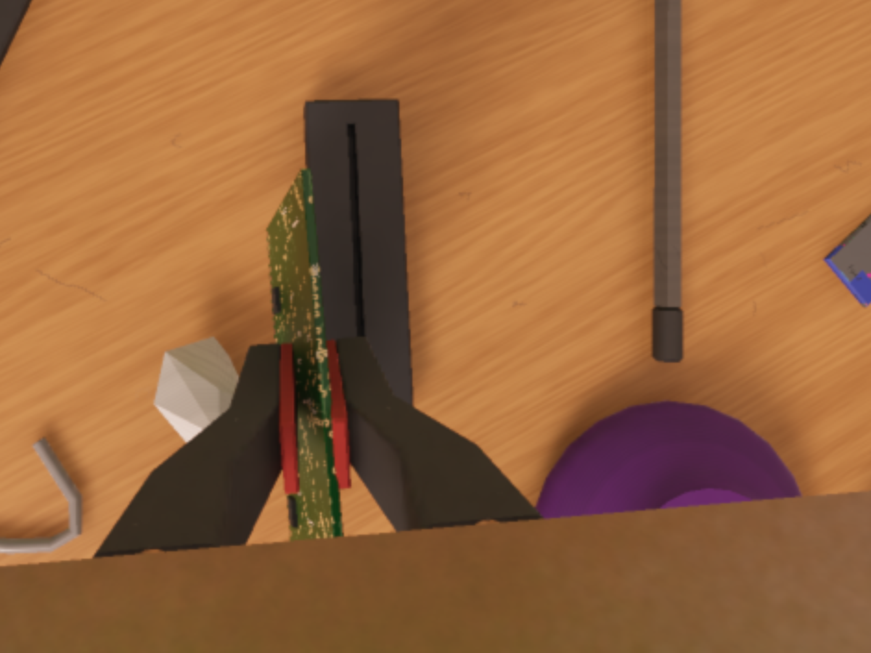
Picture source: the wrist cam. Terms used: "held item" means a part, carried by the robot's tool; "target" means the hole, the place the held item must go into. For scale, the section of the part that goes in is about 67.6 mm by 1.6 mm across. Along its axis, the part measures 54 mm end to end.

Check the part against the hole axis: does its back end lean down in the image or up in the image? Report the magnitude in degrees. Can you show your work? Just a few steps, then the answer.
Leading end at [280, 378]
50 mm back along its center line: [320, 378]
If it were straight, that would be at [289, 428]
The difference has a component of 47.6 px up in the image
At about 6.43 px/mm, that's 47.6 / 6.43 = 7.4 mm
Its back end leans asin(7.4 / 50) = 9° that way, so its leading end points down in the image
Answer: Up, 9 deg
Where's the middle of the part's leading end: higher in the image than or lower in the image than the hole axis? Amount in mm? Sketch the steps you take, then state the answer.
Leading end at [280, 378], hole at [357, 258]
Gap along the axis ≈ 16.6 mm
Pushed straight in, it lands at [278, 368]
Its miss has a component of 109.2 px down in the image
Scale that way ≈ 4.08 px/mm
Offset = 109.2 / 4.08 = 26.8 mm
Answer: Lower, 26.8 mm
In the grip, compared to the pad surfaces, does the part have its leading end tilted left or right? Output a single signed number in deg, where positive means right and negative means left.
-9
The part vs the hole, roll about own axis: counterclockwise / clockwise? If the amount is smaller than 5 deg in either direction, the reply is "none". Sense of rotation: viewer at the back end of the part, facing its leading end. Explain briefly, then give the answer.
Across its leading end, its midline runs from [269, 235] to [292, 533]
Matched to the hole, that would run from [273, 234] to [288, 534]
So it's rolled about 2° counterclockwise
Answer: none
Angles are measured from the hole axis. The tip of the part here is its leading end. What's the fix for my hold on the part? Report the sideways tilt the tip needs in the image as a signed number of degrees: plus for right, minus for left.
6°
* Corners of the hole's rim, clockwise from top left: [347, 127], [355, 127], [367, 391], [359, 392]
